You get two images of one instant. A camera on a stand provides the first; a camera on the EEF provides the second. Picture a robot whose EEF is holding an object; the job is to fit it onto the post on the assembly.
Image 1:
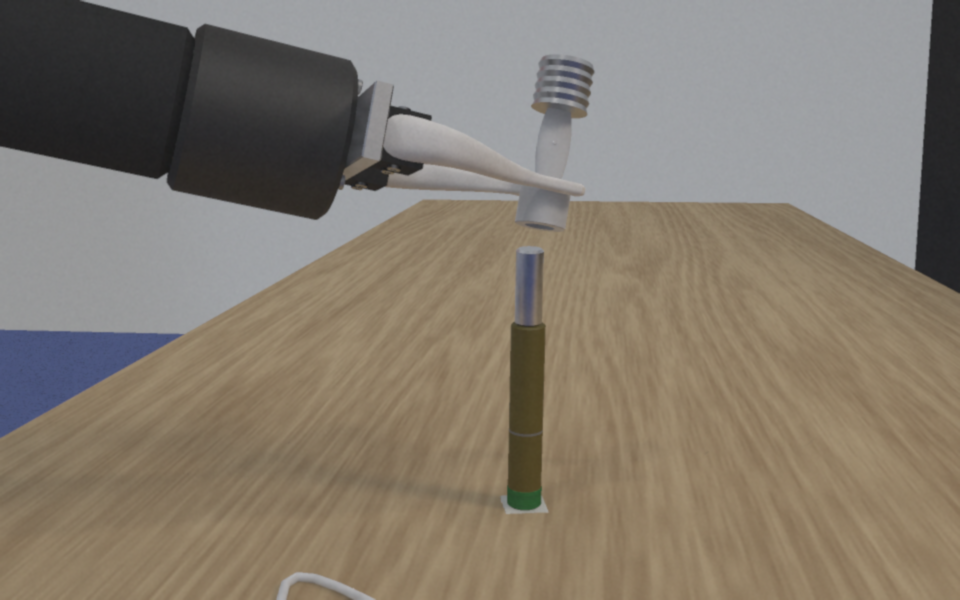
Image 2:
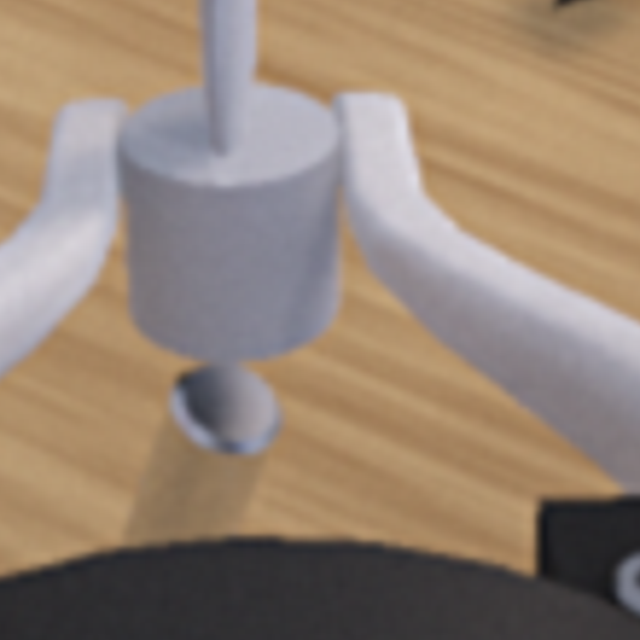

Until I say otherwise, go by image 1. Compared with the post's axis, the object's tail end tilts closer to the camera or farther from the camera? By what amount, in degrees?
Farther, 19 deg

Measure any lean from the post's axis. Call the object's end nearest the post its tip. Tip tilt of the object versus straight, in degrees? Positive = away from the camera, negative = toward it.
-19°

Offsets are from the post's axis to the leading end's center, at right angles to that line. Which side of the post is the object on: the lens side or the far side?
the far side

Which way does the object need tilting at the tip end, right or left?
Right

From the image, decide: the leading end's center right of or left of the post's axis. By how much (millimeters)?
Right, 3 mm
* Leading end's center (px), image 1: x=539, y=226
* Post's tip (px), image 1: x=530, y=248
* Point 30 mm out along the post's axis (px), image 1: x=532, y=165
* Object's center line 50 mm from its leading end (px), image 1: x=562, y=91
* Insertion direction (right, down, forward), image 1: [-0.01, 0.97, 0.25]
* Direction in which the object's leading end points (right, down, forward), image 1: [-0.17, 0.98, -0.07]
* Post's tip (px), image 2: x=229, y=400
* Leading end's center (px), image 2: x=233, y=303
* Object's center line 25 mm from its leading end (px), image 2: x=228, y=39
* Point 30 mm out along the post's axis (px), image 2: x=323, y=149
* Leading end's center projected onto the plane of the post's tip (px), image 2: x=212, y=361
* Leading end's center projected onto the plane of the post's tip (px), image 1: x=539, y=247

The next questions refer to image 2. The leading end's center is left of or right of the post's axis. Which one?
Left
